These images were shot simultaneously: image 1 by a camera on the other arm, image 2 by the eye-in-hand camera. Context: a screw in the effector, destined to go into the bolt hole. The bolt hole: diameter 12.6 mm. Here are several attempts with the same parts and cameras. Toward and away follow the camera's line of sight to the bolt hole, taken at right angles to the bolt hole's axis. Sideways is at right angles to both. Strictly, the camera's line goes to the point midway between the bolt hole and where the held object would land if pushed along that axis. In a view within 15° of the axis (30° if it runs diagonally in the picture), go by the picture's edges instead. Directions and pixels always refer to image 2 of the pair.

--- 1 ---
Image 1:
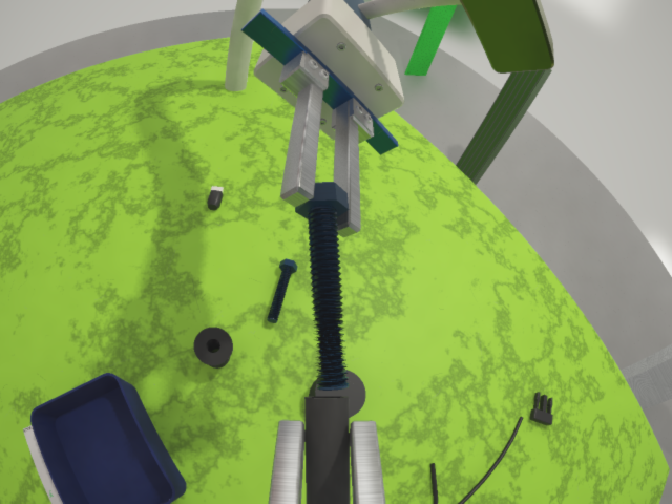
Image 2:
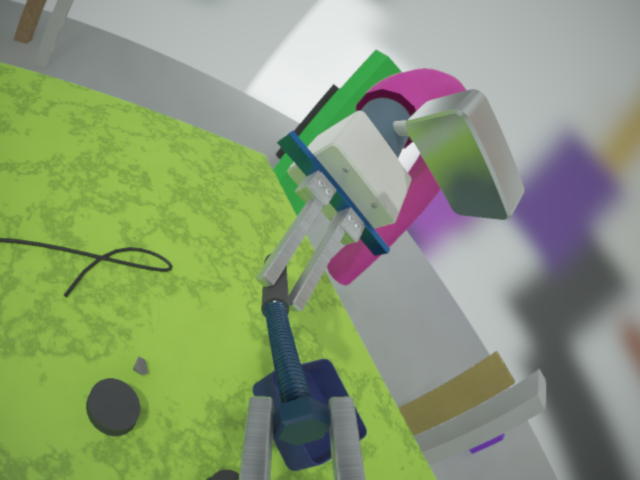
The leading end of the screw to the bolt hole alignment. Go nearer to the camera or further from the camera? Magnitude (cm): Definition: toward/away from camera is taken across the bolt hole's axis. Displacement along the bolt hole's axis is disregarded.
further, 0.3 cm
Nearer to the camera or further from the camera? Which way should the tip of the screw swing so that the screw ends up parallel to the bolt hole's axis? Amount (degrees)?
nearer, 1.7°
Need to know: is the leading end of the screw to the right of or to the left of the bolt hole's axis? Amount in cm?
0.0 cm
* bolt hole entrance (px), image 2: (275, 309)

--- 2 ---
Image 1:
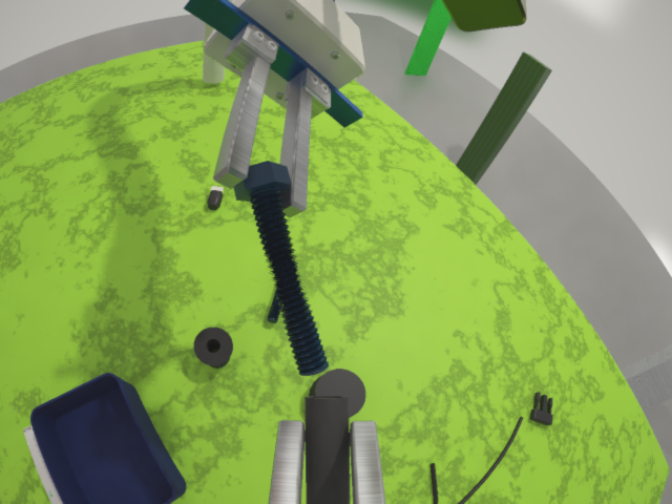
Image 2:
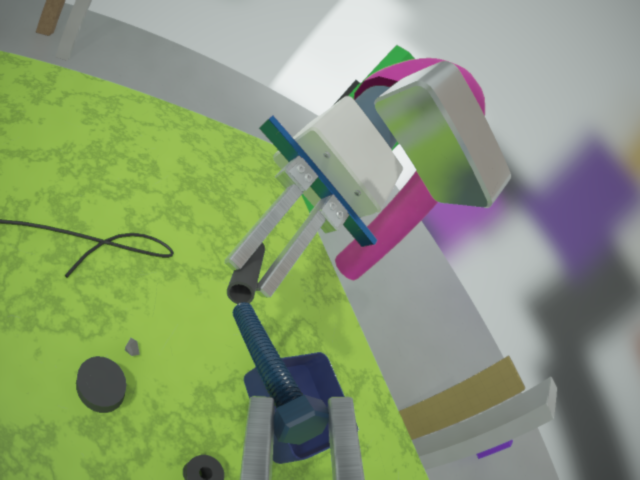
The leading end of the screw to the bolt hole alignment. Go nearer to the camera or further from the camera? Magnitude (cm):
nearer, 0.3 cm
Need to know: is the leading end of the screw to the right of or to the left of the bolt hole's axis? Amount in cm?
right, 0.4 cm
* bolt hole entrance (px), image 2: (240, 293)

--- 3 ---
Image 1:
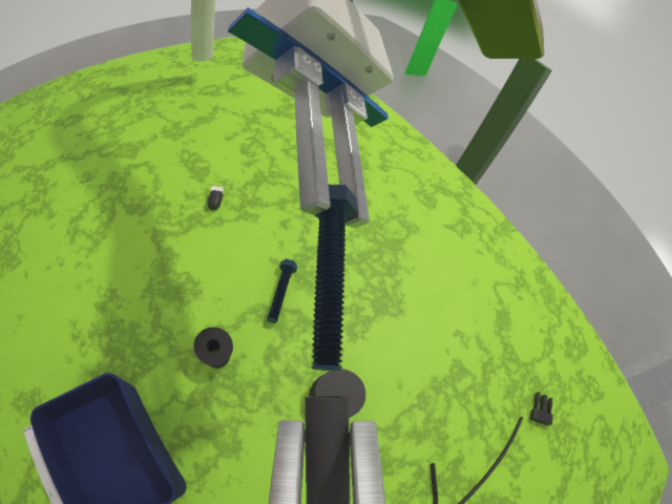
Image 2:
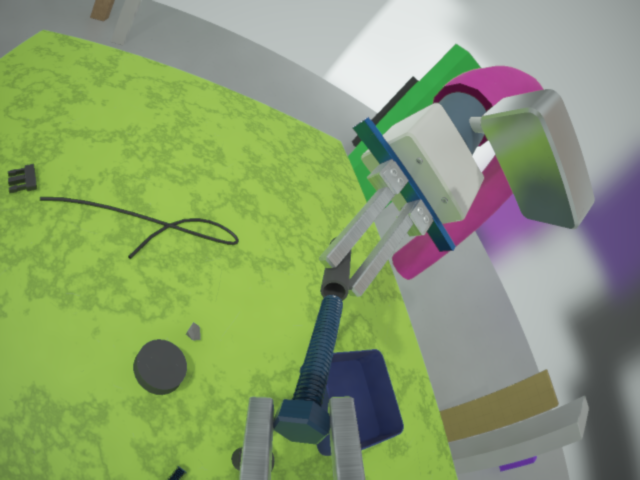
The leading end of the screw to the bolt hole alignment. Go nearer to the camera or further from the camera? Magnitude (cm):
0.0 cm
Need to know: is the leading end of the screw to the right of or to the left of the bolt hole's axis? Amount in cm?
0.0 cm
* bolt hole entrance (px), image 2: (334, 291)

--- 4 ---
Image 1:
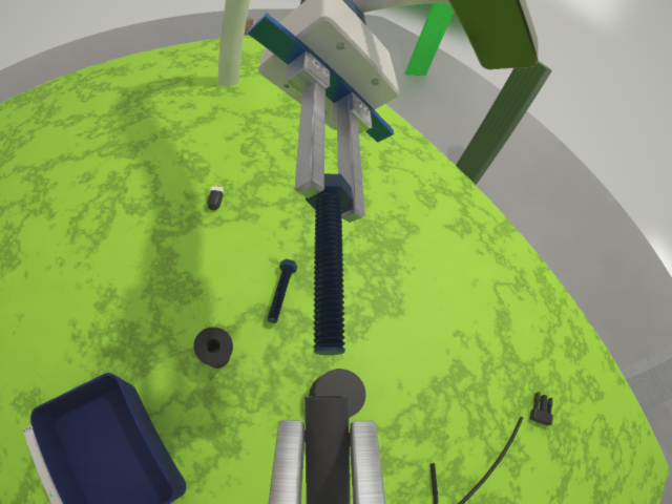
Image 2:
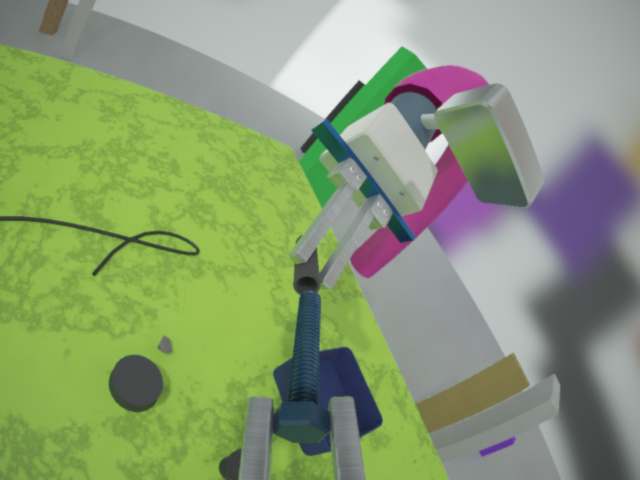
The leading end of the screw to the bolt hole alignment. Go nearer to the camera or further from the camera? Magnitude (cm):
further, 0.3 cm
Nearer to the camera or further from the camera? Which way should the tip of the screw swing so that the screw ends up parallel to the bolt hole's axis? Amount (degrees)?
further, 3.2°
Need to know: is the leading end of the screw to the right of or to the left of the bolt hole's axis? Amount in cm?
right, 0.2 cm
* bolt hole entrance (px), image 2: (306, 285)

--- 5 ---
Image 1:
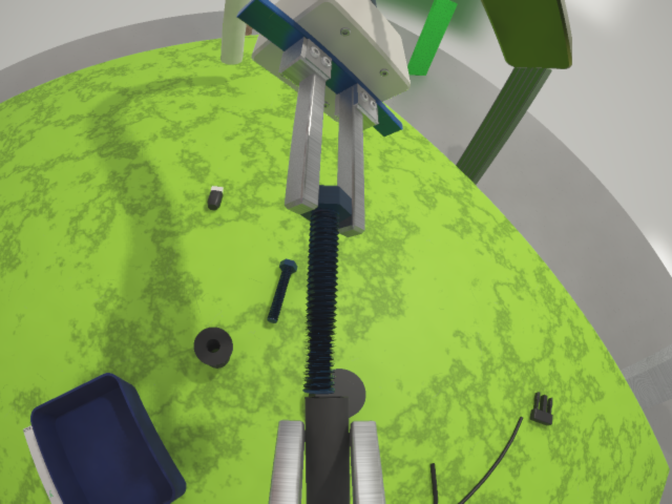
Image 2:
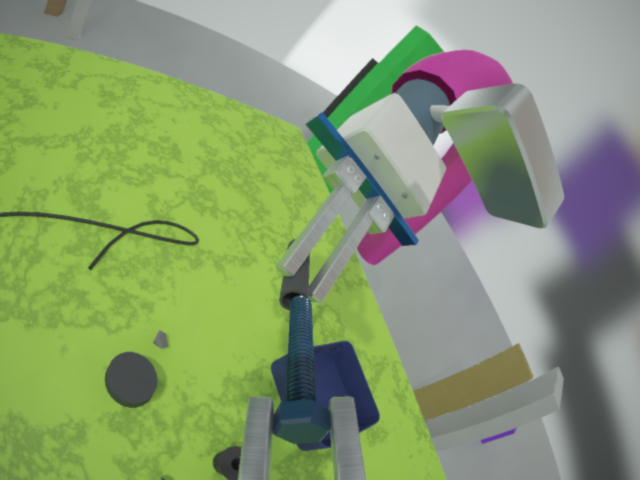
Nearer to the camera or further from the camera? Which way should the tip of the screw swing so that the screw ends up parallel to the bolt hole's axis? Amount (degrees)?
nearer, 4.7°
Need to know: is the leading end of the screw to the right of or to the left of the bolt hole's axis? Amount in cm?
right, 0.4 cm
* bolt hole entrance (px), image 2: (293, 300)
